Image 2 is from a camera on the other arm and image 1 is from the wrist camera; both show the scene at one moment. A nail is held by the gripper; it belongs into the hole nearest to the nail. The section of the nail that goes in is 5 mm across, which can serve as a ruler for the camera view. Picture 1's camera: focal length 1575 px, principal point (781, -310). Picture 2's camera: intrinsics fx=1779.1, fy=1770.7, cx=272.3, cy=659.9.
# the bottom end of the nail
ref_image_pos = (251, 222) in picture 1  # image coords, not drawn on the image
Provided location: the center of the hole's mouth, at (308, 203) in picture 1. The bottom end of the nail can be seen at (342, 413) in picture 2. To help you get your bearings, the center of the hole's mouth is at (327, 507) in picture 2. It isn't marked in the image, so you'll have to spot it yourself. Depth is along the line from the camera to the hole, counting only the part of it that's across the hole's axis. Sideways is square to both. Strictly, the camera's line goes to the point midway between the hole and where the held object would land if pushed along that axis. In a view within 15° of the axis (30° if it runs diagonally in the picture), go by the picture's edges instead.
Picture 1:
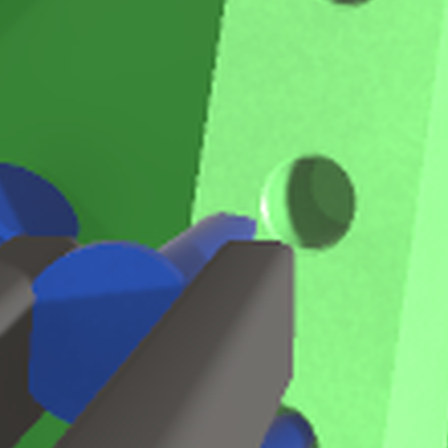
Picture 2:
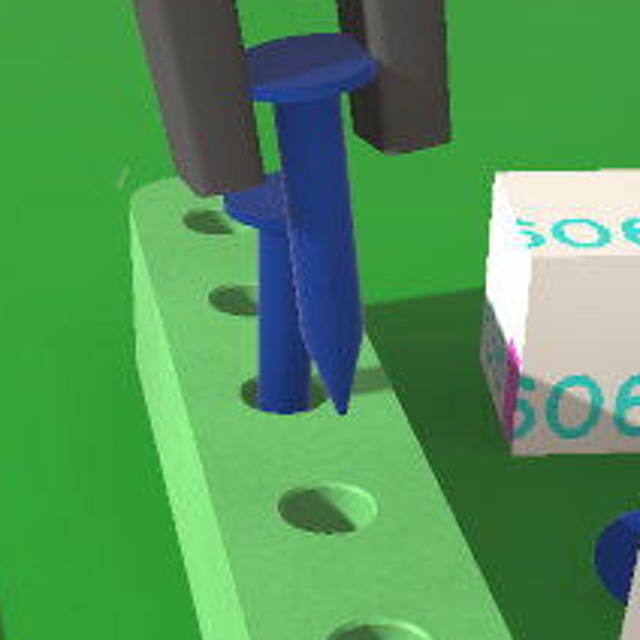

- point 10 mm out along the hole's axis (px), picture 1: (257, 229)
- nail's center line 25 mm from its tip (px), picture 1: (129, 316)
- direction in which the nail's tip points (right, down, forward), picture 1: [-0.02, 0.10, 1.00]
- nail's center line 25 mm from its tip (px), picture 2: (308, 115)
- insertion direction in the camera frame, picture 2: [0.00, 0.80, 0.60]
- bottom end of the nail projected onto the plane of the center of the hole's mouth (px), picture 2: (339, 507)
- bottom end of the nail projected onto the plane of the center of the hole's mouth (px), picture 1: (297, 199)

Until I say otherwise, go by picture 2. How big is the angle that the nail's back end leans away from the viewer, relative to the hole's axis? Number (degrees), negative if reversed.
-1

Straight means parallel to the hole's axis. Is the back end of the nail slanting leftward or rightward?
It slants leftward.

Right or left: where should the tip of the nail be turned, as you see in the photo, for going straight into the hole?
left

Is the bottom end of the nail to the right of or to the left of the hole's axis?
right
